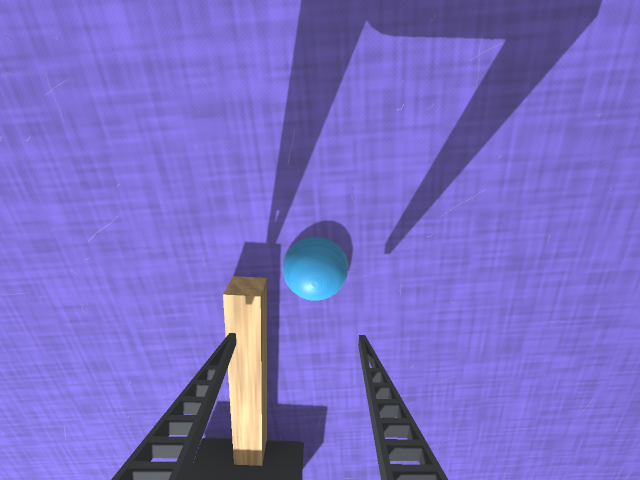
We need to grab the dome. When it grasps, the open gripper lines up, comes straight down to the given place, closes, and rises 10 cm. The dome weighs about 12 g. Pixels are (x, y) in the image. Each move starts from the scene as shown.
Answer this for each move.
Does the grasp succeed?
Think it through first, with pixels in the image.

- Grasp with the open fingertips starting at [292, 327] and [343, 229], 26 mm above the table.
Way in: clear.
Between the pads: nothing. They close 5 mm short of it.
Answer: No

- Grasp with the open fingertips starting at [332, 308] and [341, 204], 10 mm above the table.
Way in: clear.
The fingers overlap it by 9 mm from their tips.
They meet a corner or a slope.
That's too steep for friction to hold.
Answer: No
